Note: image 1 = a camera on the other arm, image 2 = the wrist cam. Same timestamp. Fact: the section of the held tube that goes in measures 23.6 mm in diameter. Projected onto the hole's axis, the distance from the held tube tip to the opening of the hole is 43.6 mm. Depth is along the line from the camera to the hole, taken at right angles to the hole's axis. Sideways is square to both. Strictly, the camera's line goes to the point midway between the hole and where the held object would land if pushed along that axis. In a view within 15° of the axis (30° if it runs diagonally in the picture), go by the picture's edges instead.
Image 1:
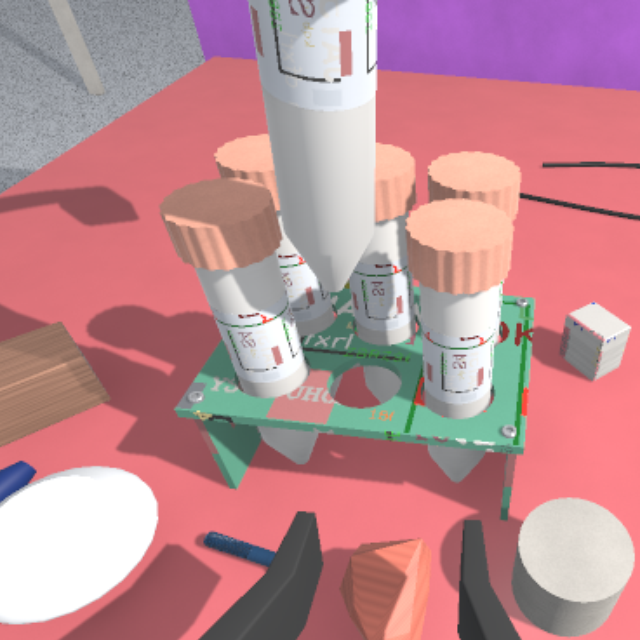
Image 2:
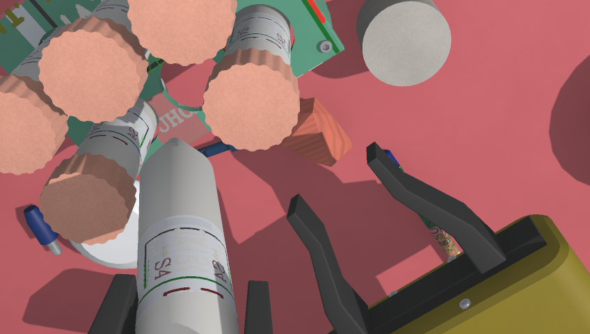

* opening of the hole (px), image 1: (364, 381)
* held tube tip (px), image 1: (333, 285)
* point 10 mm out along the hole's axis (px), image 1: (361, 360)
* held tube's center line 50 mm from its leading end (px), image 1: (322, 117)
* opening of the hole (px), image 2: (191, 81)
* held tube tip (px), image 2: (175, 144)
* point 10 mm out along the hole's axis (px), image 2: (188, 91)
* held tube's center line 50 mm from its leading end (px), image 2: (181, 232)
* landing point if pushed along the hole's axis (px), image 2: (192, 93)
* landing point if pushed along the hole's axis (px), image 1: (353, 389)
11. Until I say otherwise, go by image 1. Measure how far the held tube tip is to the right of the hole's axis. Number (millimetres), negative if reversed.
-4.5
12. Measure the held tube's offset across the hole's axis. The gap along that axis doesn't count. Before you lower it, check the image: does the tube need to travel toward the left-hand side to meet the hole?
No
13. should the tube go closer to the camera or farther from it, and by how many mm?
farther from the camera, 3.0 mm
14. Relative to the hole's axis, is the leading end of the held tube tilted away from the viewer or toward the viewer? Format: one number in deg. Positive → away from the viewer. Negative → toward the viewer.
10
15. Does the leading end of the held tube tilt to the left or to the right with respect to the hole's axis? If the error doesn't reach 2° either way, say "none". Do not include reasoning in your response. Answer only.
left
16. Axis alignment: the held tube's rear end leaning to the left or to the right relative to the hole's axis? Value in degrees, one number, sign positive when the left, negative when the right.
-5
